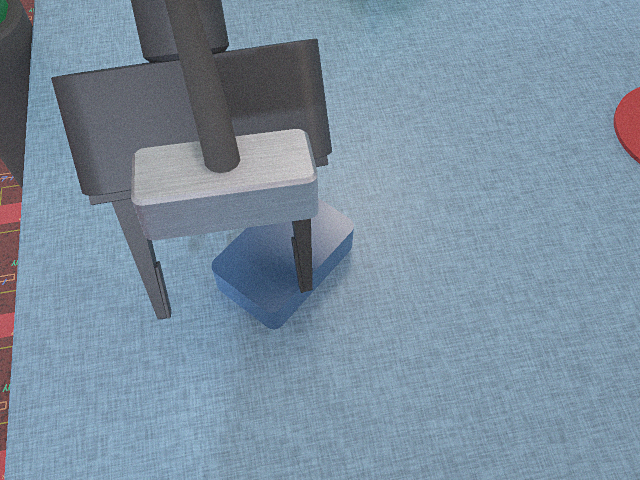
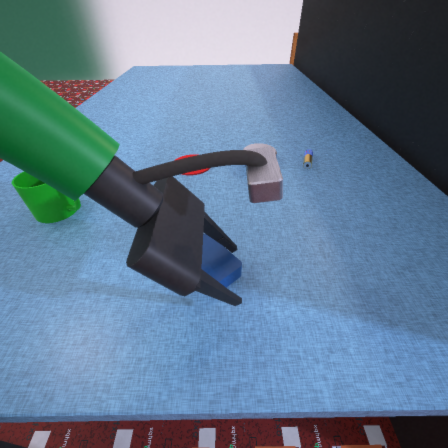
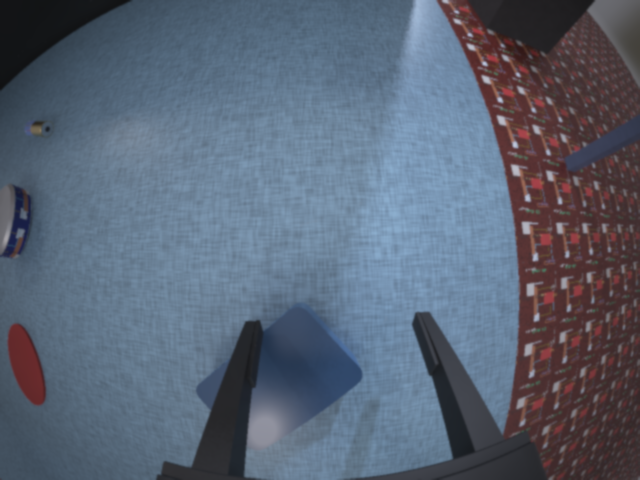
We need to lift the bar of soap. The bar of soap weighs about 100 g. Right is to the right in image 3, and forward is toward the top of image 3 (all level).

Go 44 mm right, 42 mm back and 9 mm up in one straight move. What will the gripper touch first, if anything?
Nothing
